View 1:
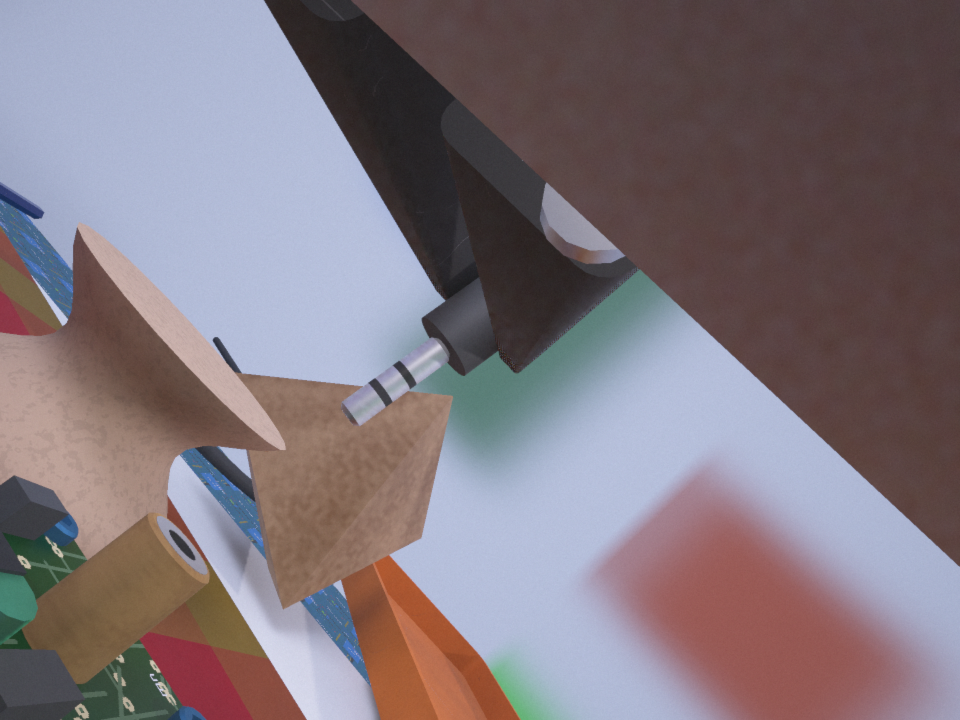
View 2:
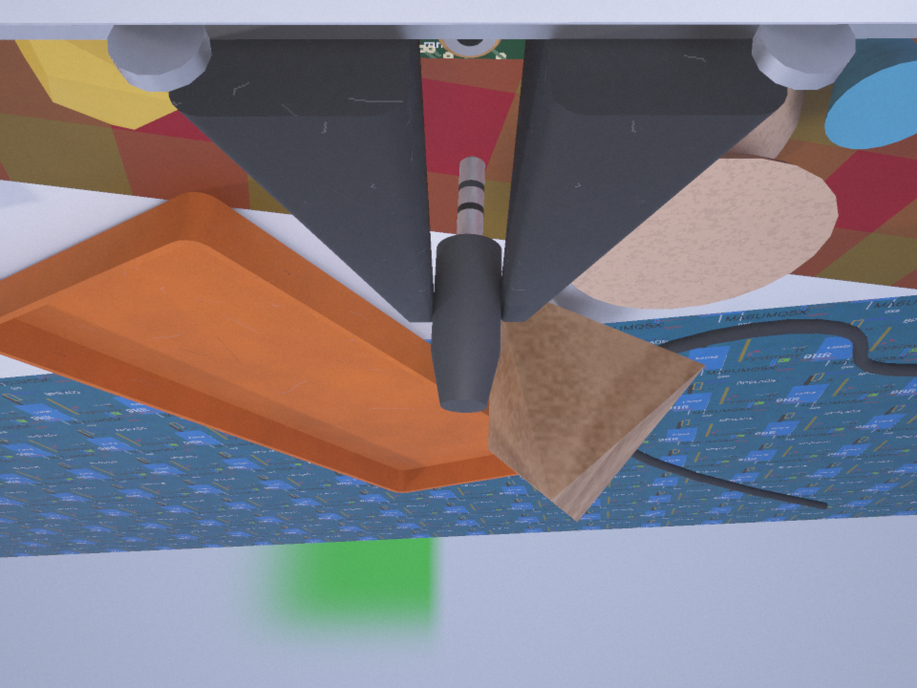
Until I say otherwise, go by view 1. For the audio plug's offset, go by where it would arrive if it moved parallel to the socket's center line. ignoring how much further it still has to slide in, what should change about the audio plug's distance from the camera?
make it closer

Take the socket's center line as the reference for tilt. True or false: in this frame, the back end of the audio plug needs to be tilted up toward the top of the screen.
True

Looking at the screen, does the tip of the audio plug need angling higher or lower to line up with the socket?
Lower
